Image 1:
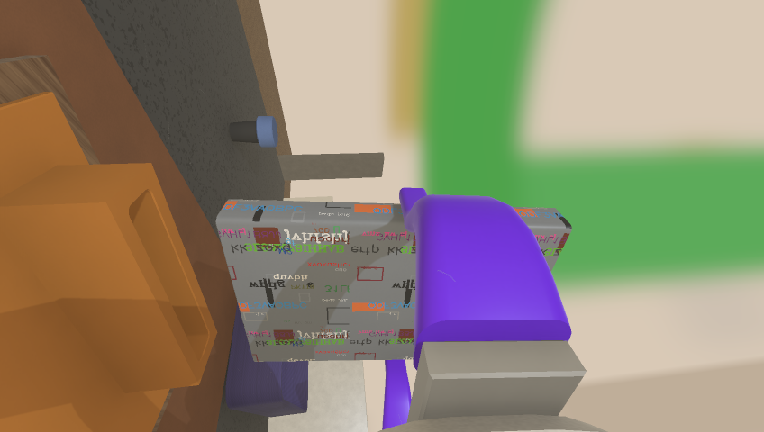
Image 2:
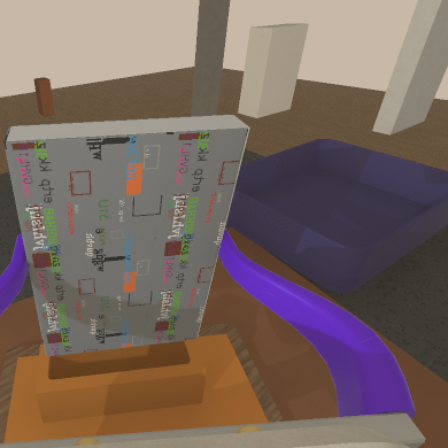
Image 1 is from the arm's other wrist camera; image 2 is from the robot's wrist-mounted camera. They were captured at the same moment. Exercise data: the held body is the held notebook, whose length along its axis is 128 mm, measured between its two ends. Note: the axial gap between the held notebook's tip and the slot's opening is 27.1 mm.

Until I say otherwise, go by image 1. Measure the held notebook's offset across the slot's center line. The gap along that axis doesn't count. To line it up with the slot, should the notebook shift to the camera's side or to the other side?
the other side

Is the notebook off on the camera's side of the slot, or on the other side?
the camera's side

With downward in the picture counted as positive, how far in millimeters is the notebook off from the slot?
+4 mm

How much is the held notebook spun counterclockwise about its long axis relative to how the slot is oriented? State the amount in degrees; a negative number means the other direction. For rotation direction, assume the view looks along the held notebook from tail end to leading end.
1

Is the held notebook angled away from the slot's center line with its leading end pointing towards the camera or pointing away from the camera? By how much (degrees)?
2° away

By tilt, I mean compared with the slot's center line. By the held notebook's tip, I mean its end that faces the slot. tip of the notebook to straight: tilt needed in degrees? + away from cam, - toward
-2°

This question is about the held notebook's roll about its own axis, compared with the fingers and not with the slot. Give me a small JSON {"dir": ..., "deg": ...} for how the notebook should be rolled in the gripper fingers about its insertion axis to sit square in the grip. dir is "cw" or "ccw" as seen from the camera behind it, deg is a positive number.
{"dir": "cw", "deg": 3}

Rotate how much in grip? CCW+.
-3°

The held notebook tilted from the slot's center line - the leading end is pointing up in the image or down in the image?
Up

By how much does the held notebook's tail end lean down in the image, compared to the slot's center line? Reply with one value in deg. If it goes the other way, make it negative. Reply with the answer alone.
5
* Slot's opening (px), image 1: (177, 286)
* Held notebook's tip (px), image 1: (243, 291)
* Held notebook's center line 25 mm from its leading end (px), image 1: (302, 291)
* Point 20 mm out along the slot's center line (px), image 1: (227, 282)
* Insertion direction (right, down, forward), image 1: [-0.99, 0.05, -0.13]
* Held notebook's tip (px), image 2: (121, 335)
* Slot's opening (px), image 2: (118, 358)
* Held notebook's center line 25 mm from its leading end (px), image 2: (122, 307)
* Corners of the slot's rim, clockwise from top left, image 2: (50, 353), (183, 338), (191, 362), (48, 379)
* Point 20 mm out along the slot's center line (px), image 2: (117, 337)
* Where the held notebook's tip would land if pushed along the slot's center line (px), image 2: (122, 364)
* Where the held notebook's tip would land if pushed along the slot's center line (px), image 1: (175, 296)

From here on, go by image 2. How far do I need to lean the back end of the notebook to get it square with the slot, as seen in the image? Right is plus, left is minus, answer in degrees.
-2°

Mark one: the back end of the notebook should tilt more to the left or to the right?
left

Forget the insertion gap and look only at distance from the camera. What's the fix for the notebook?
Move it away from the camera.

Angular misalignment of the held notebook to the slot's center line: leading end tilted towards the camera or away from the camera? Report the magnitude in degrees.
4° away

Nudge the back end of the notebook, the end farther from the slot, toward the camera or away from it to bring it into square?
Away from it
